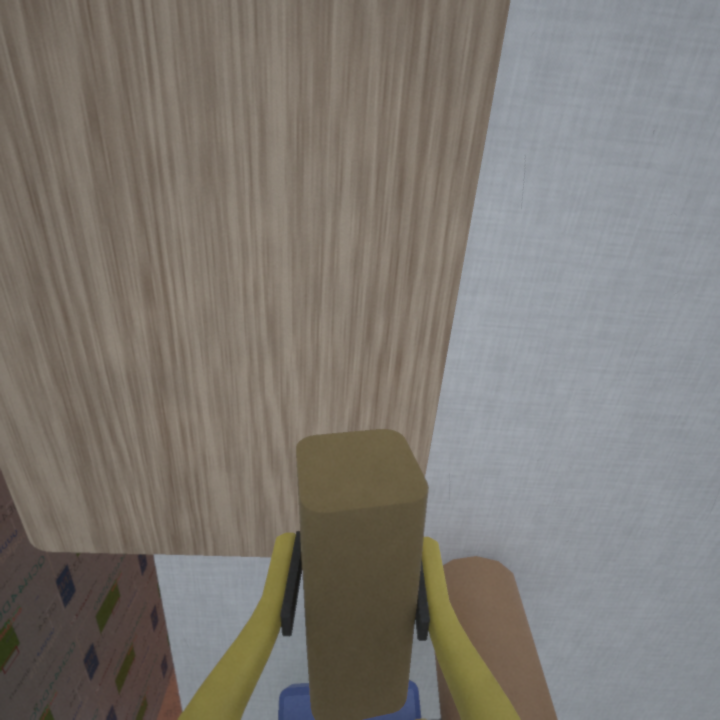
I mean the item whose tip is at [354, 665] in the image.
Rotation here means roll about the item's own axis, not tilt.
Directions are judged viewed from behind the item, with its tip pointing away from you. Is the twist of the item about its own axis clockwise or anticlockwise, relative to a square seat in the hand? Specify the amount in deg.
Anticlockwise, 12 degrees
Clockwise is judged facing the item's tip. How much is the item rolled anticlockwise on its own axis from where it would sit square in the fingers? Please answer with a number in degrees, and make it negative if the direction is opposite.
-12
